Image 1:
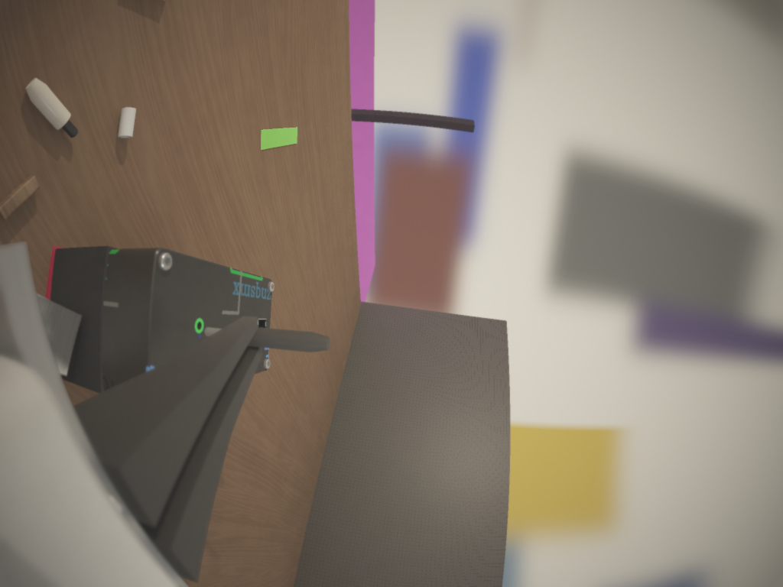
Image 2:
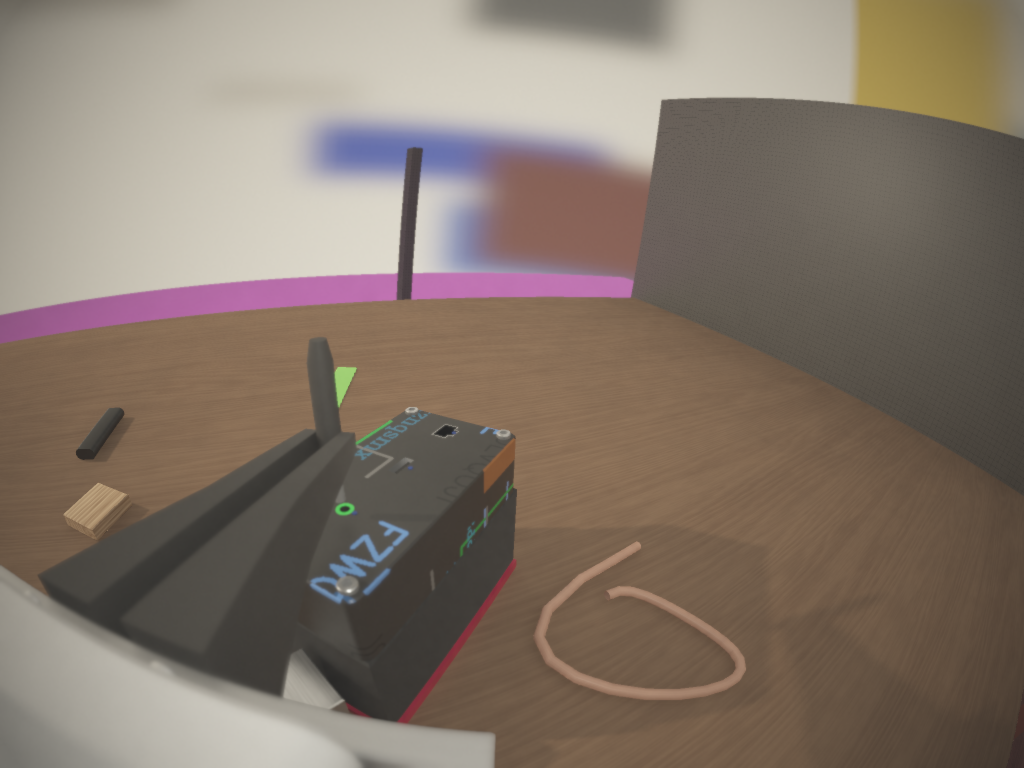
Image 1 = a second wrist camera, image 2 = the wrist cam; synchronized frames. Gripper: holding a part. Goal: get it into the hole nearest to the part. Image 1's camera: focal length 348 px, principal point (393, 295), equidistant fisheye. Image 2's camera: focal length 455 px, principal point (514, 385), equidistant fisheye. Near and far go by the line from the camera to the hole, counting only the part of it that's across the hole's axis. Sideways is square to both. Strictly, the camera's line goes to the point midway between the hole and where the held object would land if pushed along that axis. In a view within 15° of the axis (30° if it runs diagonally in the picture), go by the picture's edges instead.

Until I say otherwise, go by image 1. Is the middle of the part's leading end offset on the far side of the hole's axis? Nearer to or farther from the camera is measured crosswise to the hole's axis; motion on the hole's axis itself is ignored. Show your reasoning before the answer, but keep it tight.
Image 1: tip at (206, 331), hole at (199, 325)
Image 2: tip at (340, 501), hole at (344, 509)
Let g be the gap along the axis, d the offset away from image 1's camera, and s the offset downward in image 1
s ≈ 2.3 mm
In image 1 it looks 3.5 mm out along the axis: 0.81 g + 0.58 d = 3.5
In image 2 it looks -1.0 mm across the axis (right is positive): 0.79 d + 0.61 s = -1.0
Solving: g = 6.5 mm, d = -3.0 mm
So: no
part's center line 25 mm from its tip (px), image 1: (253, 336)
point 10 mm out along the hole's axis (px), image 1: (216, 327)
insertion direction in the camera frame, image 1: [-1.00, -0.05, 0.07]
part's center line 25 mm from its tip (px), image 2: (330, 439)
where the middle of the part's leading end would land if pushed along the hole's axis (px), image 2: (343, 515)
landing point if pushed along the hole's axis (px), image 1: (195, 330)
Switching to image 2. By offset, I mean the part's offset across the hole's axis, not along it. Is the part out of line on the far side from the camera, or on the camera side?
On the camera side, 3.7 mm.
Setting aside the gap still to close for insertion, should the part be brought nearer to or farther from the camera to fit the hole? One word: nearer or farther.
farther
